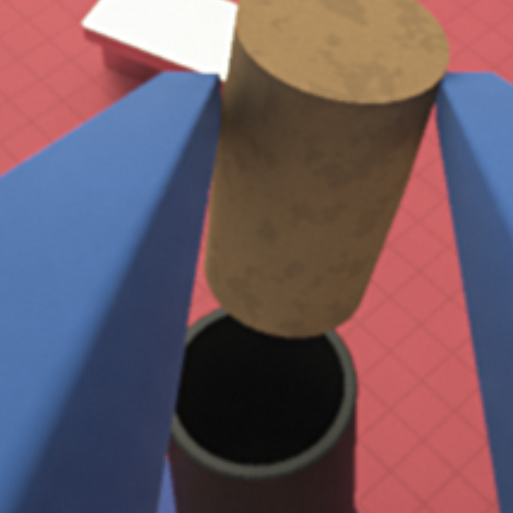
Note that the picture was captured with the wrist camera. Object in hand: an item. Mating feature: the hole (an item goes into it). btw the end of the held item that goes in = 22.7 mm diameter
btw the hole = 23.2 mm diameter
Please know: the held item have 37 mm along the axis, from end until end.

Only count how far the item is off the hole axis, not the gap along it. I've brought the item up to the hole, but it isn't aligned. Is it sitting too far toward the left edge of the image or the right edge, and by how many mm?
The right edge, 4.0 mm
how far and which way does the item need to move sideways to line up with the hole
4.0 mm left
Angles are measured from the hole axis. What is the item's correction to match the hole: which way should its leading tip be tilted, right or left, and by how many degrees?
Right, 11.5 degrees
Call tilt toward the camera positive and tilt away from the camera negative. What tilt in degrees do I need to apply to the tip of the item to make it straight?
-11.3°
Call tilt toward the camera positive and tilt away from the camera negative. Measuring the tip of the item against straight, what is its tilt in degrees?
+11.3°
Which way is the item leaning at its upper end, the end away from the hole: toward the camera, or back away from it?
Back away from it
